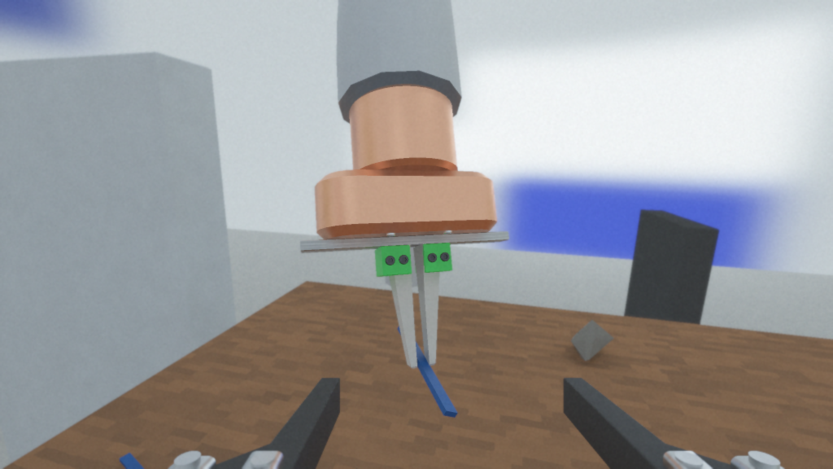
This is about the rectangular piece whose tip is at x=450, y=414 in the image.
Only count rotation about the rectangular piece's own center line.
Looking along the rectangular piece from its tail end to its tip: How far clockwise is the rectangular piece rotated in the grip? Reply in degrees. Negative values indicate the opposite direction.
-26.6

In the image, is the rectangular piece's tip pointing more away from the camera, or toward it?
Toward

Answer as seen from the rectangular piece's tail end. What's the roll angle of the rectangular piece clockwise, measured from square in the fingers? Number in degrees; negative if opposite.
-26.6
